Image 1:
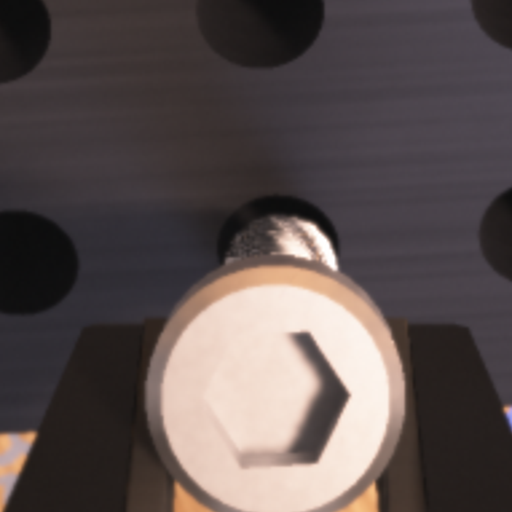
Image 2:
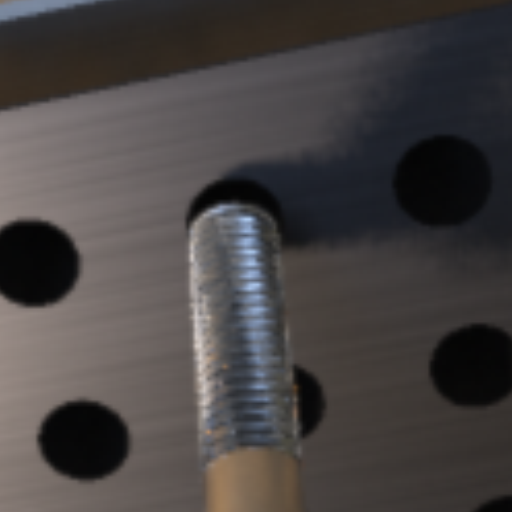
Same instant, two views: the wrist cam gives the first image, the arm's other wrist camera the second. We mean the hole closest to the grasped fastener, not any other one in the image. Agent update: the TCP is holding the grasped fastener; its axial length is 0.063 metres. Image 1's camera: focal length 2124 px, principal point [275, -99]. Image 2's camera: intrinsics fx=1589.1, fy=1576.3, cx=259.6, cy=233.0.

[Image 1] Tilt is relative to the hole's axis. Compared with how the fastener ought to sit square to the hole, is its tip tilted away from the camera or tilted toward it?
Away from the camera

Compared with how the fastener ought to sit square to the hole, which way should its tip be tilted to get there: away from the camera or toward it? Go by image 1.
Toward it

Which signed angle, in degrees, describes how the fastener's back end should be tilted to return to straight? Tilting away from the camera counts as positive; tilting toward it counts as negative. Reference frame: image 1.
+25°
